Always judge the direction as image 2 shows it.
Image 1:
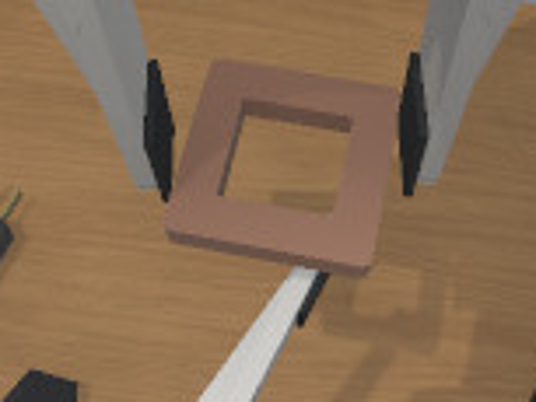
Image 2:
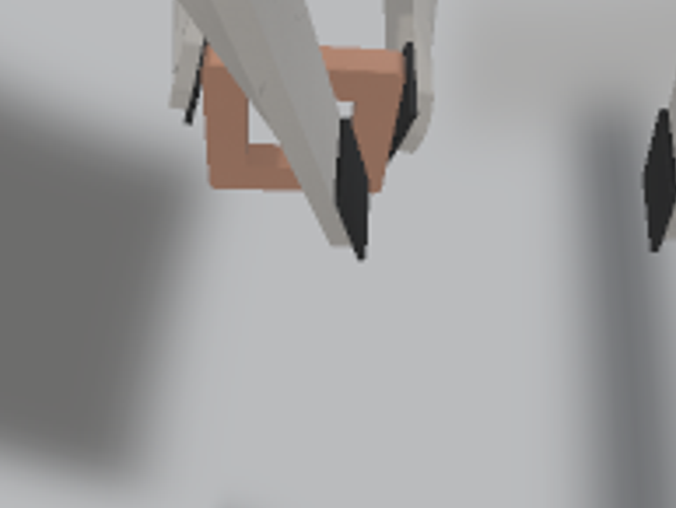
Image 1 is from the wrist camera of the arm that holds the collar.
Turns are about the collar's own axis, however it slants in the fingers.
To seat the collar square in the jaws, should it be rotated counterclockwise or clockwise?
clockwise
